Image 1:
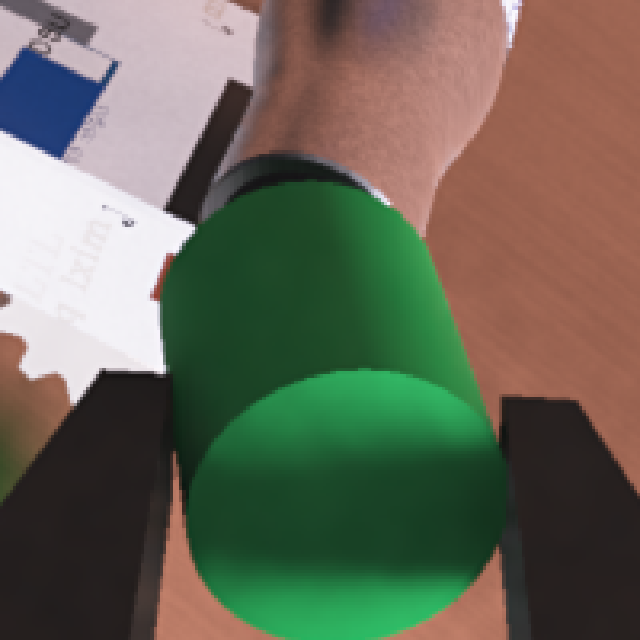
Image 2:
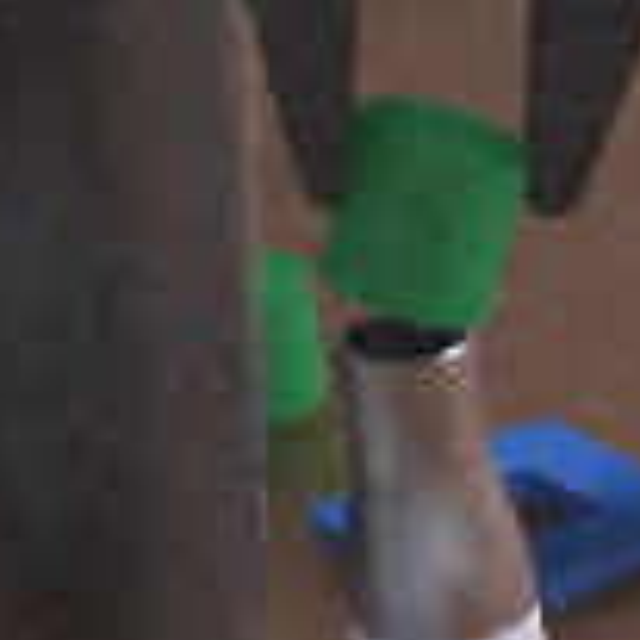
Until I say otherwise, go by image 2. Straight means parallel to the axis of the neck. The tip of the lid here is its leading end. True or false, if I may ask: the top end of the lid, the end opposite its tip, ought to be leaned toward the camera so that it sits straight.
True

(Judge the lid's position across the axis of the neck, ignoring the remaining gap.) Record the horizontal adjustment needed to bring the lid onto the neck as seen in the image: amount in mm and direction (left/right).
0.8 mm left

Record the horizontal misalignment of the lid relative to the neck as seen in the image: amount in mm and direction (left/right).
0.8 mm right

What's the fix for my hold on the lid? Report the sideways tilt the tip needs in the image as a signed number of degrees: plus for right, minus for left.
22°

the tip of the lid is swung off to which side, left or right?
left

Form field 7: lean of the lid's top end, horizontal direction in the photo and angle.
Right, 22°
